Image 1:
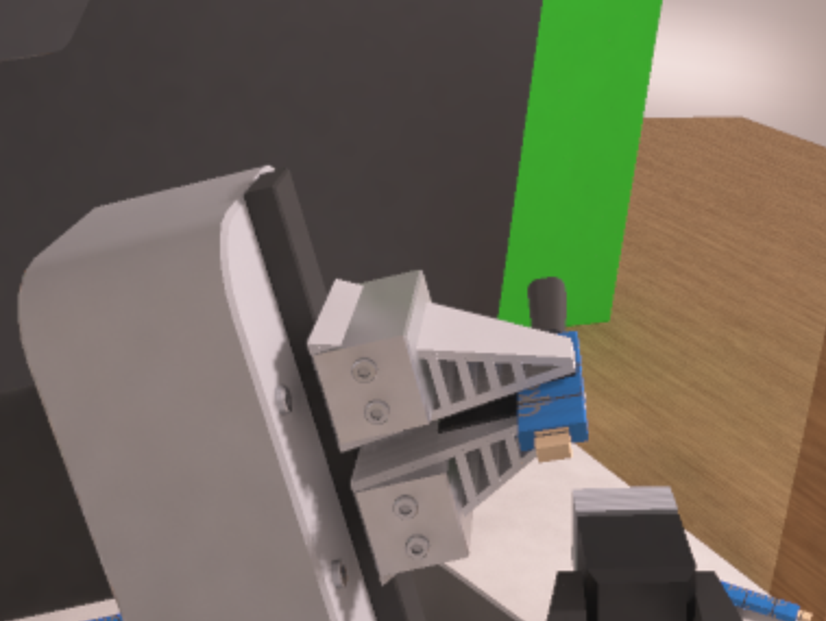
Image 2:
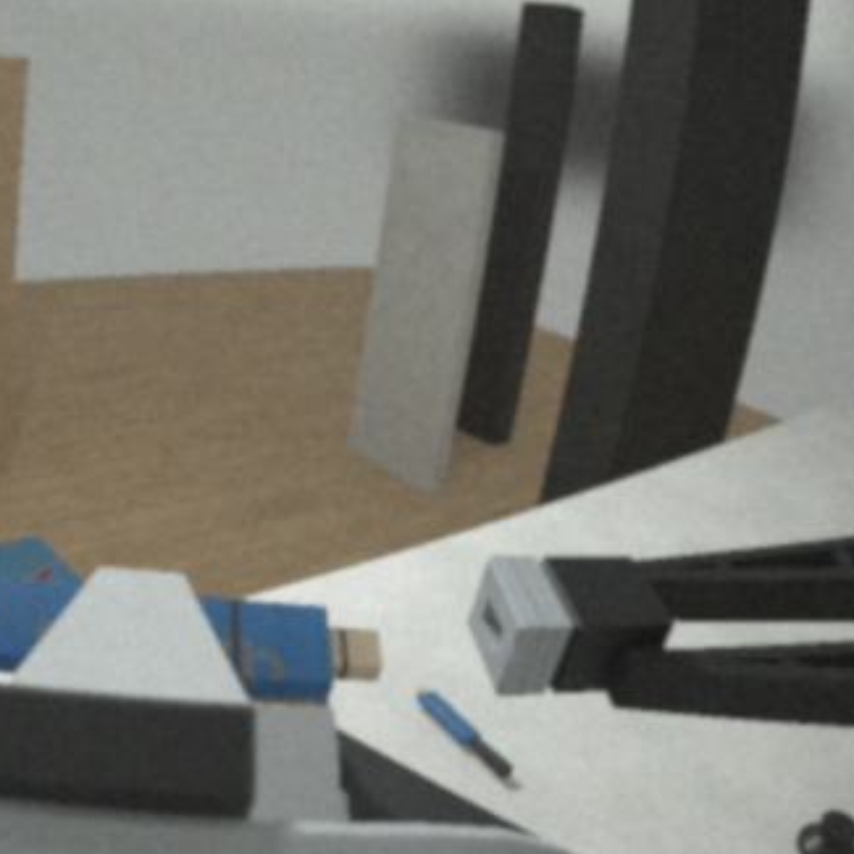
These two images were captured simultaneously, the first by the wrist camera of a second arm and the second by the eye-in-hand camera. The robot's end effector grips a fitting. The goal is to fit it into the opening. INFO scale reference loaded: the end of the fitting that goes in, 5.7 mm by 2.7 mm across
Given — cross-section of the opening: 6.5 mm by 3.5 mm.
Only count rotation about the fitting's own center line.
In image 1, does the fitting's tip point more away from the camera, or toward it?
Toward
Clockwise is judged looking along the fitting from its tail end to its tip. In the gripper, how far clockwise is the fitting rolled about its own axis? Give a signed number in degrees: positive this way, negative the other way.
-4
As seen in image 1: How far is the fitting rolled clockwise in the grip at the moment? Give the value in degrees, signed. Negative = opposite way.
4
